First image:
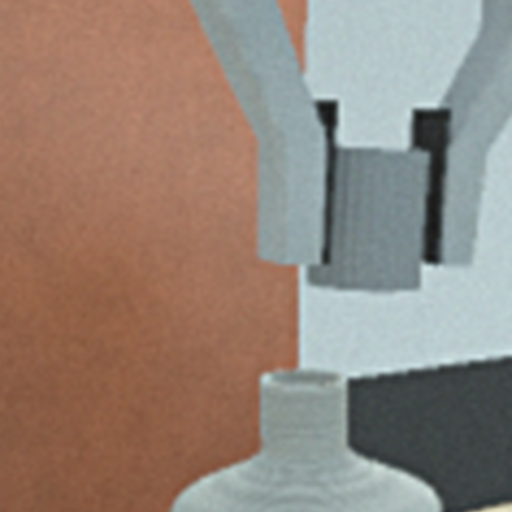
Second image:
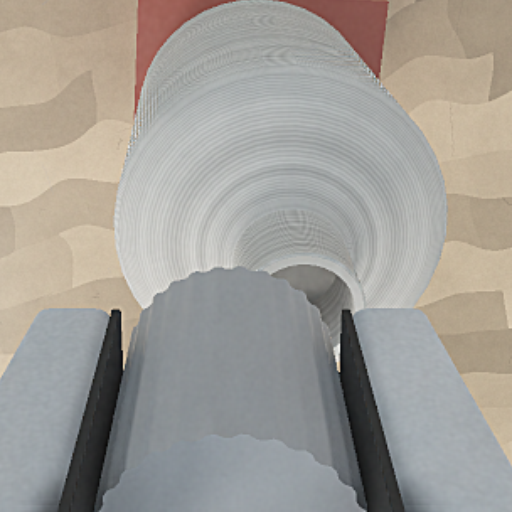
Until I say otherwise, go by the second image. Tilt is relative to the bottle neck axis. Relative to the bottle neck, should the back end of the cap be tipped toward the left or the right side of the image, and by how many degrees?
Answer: Toward the right side, 2 degrees
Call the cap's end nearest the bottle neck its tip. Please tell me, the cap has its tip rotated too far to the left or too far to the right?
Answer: Too far to the right.
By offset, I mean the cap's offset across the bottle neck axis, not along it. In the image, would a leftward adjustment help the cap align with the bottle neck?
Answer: No
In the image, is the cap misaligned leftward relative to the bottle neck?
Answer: Yes
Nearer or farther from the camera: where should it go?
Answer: farther
